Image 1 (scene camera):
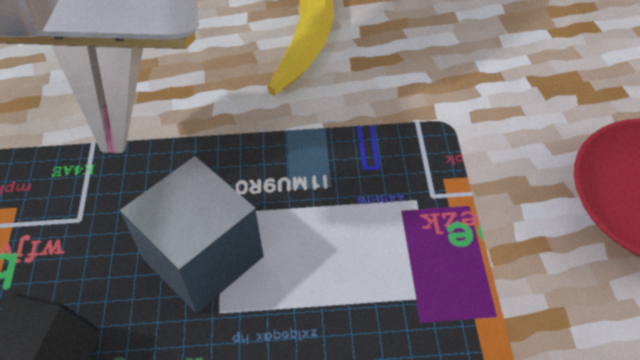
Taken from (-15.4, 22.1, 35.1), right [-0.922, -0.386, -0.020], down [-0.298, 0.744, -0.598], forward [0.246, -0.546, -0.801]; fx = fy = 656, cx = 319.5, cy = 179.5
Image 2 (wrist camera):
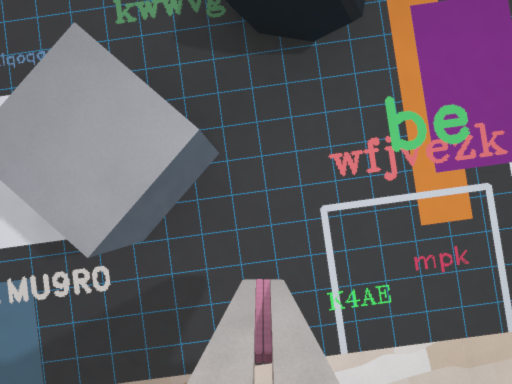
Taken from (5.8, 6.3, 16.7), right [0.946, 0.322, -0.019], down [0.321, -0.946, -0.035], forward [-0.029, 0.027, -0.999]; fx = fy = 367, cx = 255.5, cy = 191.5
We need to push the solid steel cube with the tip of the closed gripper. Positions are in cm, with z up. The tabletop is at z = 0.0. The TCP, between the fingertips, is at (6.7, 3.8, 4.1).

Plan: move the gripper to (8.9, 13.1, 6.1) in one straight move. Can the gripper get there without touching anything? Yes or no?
Yes

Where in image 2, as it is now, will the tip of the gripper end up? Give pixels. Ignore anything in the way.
(437, 18)

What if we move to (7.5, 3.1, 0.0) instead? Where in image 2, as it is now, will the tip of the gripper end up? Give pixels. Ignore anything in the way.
(275, 284)

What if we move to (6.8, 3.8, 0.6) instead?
(266, 267)

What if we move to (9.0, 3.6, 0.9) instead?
(312, 289)

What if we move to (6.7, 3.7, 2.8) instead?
(262, 277)

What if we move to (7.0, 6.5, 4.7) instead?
(300, 211)

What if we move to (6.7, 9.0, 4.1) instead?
(312, 138)

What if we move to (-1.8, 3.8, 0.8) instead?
(79, 203)

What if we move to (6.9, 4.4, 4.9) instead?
(275, 271)
